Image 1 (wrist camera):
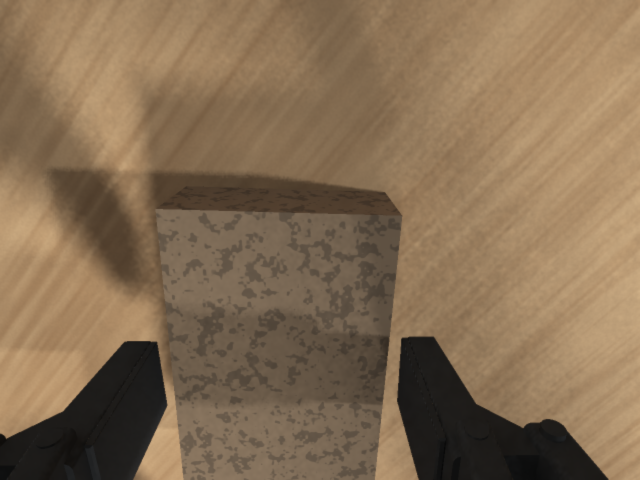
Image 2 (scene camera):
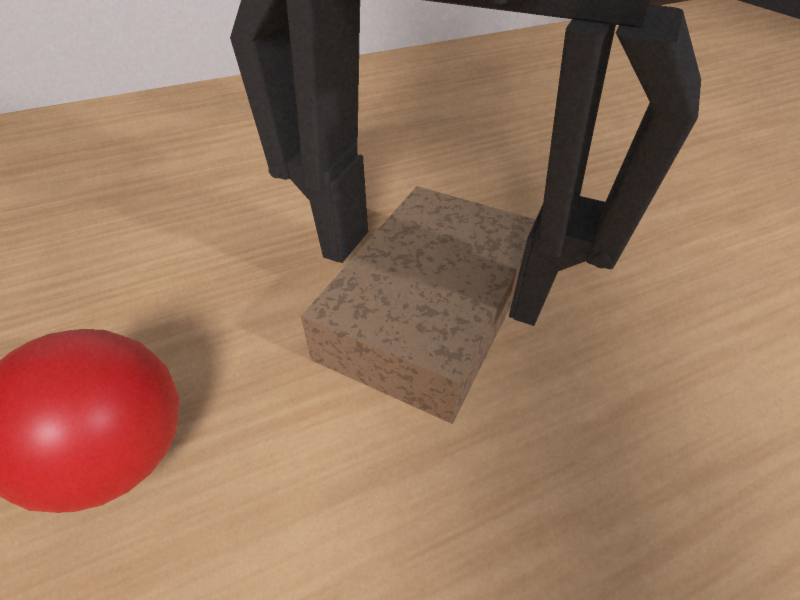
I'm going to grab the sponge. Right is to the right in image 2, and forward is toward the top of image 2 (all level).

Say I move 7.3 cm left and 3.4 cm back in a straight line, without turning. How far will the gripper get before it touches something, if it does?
About 0.7 cm
